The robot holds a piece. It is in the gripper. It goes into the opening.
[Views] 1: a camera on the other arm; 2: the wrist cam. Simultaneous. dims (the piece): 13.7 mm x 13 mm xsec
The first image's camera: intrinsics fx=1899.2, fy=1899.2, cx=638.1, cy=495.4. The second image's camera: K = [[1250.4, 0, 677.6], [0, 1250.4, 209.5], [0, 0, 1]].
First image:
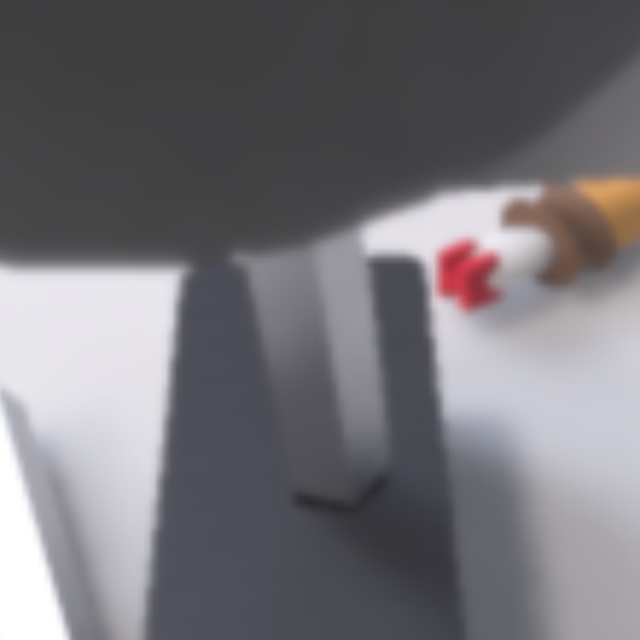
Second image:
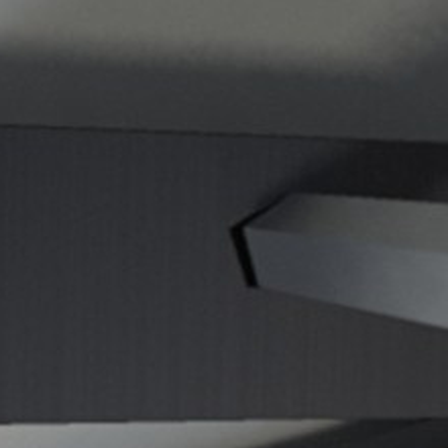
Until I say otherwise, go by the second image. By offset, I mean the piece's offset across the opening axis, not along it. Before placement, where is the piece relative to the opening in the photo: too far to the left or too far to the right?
It's too far to the right.
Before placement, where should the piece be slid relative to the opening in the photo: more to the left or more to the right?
It should be slid more to the left.
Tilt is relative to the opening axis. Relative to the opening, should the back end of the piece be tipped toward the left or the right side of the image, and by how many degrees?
Toward the left side, 26 degrees
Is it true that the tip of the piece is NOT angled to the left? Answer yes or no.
no
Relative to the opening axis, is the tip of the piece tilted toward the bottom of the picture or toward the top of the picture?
up
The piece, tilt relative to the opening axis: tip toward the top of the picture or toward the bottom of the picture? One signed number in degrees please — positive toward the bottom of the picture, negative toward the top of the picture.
-2
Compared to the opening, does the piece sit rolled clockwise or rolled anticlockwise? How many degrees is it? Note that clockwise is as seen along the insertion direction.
1 deg clockwise
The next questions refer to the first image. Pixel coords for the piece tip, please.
(337, 463)
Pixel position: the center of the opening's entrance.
(337, 484)
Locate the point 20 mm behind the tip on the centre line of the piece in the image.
(325, 390)
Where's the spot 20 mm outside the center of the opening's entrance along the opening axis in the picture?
(325, 364)
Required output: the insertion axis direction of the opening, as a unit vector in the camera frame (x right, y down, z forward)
[-0.02, 0.80, 0.60]
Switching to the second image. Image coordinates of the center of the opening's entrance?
(280, 245)
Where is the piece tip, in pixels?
(290, 244)
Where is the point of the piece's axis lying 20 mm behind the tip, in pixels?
(356, 254)
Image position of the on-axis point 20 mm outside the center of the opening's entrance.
(272, 252)
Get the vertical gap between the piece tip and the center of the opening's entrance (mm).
5
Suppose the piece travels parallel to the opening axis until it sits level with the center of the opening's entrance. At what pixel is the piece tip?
(291, 243)
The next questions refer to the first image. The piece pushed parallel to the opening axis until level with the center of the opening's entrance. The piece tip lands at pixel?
(340, 490)
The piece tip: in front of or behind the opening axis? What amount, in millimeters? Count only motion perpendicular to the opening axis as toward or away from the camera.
2 mm in front
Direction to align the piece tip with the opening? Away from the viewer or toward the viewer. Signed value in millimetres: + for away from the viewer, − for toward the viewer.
+2
